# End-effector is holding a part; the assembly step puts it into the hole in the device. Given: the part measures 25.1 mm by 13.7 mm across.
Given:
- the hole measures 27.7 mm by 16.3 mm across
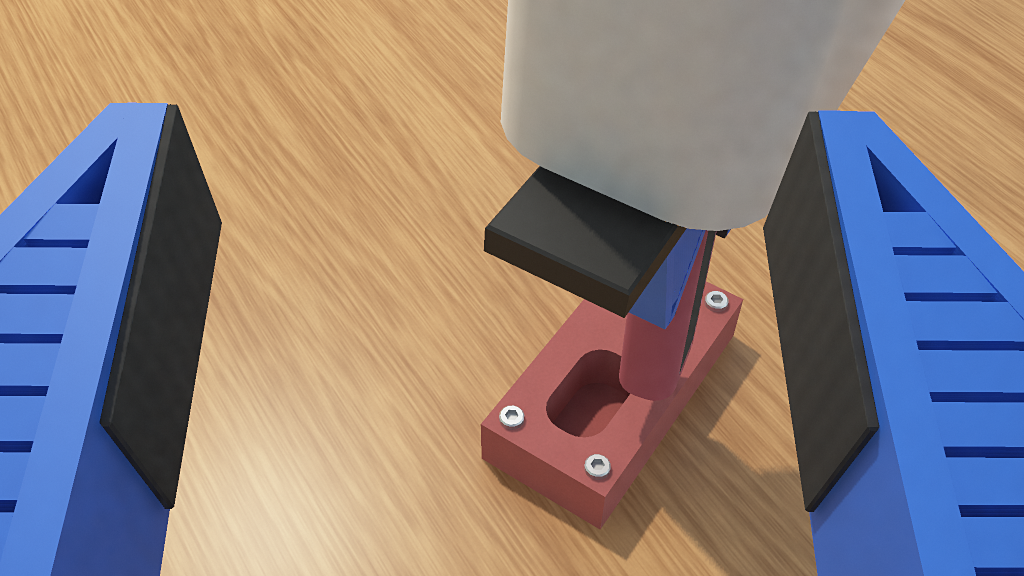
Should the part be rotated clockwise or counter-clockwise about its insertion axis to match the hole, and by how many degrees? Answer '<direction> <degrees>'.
clockwise 11
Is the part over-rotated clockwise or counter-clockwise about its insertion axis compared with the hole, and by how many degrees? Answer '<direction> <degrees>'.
counter-clockwise 11
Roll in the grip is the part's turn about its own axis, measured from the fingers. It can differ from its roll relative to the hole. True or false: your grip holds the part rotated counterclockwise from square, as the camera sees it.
True
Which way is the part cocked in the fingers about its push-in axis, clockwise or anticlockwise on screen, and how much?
anticlockwise, 8°
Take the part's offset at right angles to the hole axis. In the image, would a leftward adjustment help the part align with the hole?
Yes
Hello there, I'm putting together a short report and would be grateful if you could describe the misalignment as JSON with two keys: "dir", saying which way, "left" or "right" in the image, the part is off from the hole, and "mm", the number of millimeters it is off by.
{"dir": "right", "mm": 14.3}
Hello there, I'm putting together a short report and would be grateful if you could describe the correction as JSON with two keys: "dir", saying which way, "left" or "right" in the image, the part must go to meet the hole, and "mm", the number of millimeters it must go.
{"dir": "left", "mm": 14.3}
